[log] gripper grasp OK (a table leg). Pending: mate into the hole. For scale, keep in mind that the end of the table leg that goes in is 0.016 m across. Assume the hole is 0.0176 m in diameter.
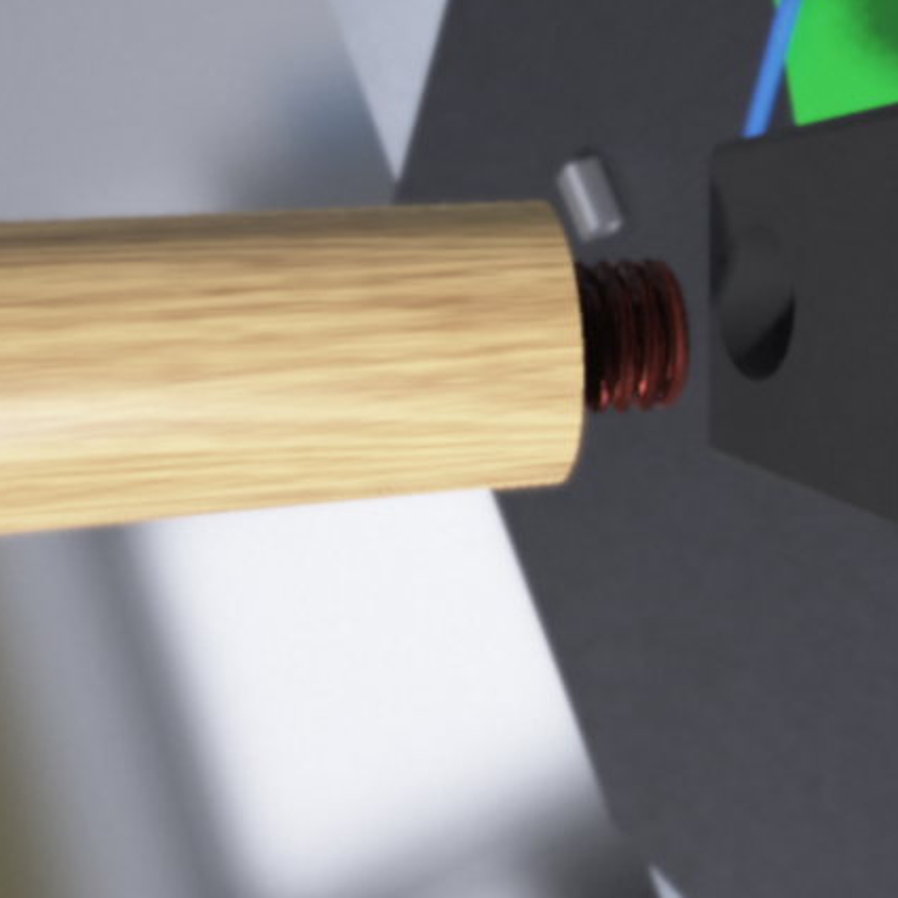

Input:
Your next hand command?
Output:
Tilt the table leg's rear end 3.3° to the near side, pivoting on its tip. Shift the table leg 3.2 mm toward the top of the picture and 1.4 mm to the far side. Then guide it straight in.
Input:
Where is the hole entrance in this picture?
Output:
[753, 300]
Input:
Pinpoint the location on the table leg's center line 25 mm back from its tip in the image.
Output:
[420, 348]
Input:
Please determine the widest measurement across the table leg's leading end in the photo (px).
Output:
139
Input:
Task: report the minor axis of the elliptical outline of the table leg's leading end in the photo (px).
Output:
48
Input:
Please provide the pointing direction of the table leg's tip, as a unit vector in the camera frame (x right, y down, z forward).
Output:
[0.96, -0.05, 0.28]
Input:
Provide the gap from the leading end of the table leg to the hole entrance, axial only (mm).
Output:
11.4
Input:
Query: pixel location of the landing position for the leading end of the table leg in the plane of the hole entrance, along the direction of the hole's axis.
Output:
[760, 329]
